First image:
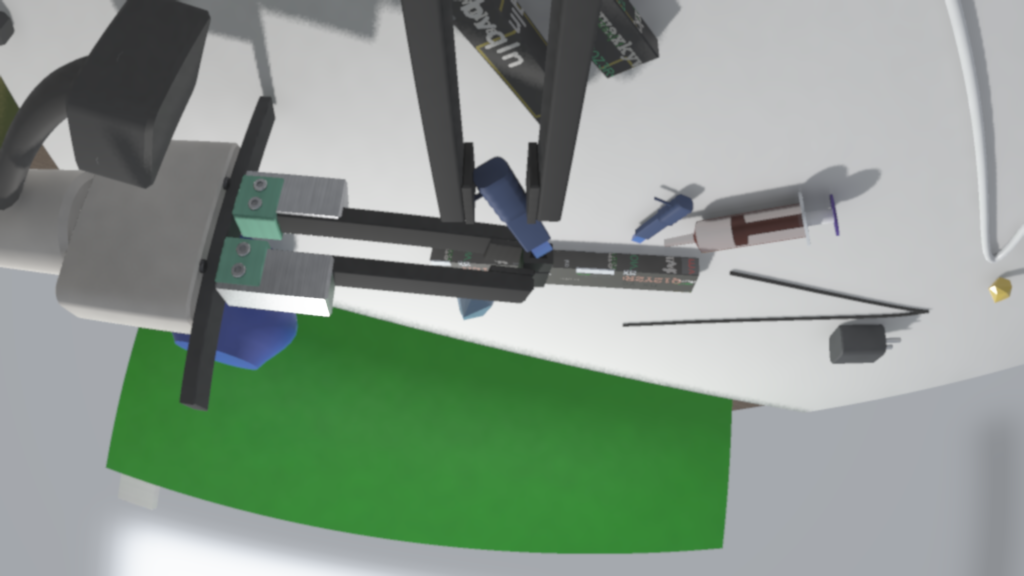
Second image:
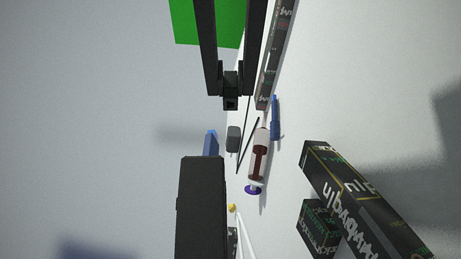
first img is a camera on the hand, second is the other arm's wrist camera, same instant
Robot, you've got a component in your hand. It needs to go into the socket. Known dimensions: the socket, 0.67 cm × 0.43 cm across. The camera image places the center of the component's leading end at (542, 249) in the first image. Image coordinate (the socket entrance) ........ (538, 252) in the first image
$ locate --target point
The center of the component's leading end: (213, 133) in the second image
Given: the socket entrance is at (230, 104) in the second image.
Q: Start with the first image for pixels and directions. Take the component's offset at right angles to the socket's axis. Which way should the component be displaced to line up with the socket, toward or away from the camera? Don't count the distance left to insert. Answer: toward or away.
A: away
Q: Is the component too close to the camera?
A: Yes.
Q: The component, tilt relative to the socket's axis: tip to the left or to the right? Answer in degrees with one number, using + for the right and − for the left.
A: 23.9
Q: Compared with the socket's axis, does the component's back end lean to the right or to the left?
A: left
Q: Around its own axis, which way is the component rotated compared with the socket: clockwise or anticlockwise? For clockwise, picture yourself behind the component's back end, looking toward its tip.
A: anticlockwise
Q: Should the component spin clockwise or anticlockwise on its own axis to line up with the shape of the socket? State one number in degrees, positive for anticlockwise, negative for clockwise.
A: -23.5
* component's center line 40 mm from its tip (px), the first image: (496, 181)
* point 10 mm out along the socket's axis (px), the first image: (542, 239)
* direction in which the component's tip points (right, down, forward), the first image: [0.34, 0.36, 0.87]
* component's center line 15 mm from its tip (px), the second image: (211, 151)
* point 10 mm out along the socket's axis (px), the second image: (230, 119)
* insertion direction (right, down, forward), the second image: [0.00, -0.84, 0.54]
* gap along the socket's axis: 19.7 mm
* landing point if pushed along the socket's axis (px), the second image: (214, 103)
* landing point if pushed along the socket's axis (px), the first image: (534, 274)
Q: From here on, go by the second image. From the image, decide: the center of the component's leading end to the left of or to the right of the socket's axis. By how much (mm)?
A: left, 8.8 mm
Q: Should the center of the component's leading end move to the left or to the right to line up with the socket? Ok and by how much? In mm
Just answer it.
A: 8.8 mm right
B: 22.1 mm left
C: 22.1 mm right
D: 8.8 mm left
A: A
